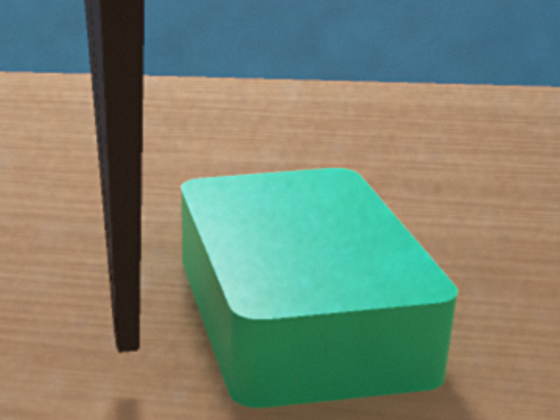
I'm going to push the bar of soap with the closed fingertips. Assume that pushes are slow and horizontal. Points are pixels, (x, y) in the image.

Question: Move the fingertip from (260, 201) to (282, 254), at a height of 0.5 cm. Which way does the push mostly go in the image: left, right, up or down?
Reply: down

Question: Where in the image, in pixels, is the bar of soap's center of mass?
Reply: (301, 273)

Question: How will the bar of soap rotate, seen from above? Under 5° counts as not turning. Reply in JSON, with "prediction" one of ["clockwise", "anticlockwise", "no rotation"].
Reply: {"prediction": "no rotation"}
